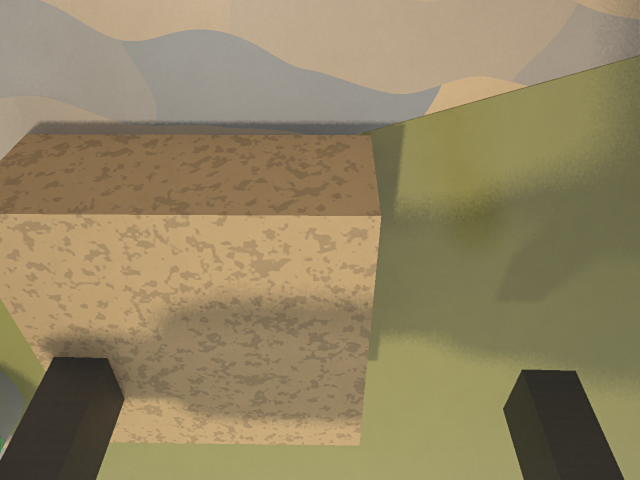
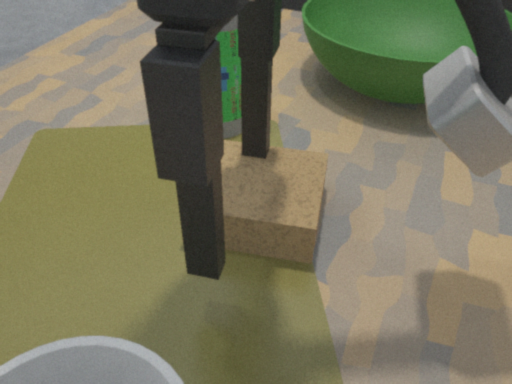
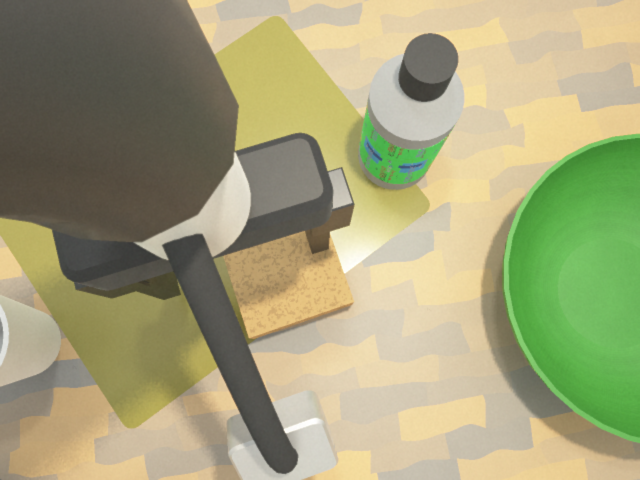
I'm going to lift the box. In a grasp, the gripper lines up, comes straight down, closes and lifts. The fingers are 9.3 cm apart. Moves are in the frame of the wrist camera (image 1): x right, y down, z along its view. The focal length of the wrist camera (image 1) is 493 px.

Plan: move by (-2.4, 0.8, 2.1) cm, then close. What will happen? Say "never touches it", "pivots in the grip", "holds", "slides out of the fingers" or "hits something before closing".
holds

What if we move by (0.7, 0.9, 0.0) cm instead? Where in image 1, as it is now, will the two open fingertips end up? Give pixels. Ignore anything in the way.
(145, 419) and (540, 429)

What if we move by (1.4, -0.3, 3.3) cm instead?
(209, 338) and (516, 346)

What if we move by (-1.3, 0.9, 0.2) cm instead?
(65, 416) and (455, 426)
